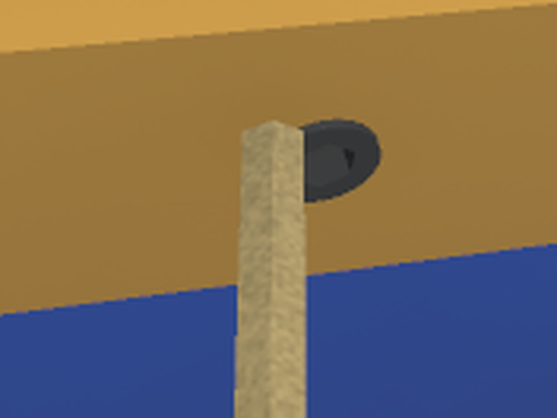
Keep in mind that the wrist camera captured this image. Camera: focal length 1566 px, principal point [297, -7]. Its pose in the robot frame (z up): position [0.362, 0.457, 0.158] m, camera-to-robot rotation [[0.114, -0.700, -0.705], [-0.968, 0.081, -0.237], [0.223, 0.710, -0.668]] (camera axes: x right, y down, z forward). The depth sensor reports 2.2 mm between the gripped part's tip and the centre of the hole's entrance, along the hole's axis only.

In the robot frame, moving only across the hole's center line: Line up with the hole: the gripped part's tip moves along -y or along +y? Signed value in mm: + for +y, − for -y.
-7.9

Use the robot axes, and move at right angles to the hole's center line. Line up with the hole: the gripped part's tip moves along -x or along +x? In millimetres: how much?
-x, 9.2 mm

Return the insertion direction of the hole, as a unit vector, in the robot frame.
[0.00, 0.00, -1.00]

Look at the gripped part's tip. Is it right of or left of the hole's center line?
left

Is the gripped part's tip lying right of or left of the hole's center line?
left

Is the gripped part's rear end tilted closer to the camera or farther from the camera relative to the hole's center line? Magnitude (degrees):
closer, 4 degrees

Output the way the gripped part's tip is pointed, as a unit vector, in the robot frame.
[0.00, -0.22, -0.97]

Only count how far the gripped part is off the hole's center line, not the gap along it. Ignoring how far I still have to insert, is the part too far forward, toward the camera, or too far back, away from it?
It's too far forward.

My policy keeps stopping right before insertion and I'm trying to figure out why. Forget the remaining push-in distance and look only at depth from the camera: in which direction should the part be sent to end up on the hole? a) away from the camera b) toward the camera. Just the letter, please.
a
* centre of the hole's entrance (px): [323, 165]
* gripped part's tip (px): [273, 139]
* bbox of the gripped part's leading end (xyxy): [246, 121, 299, 157]
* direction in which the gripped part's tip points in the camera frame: [0.00, -0.71, 0.70]
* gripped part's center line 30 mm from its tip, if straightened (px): [334, 359]
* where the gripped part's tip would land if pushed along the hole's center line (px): [269, 124]
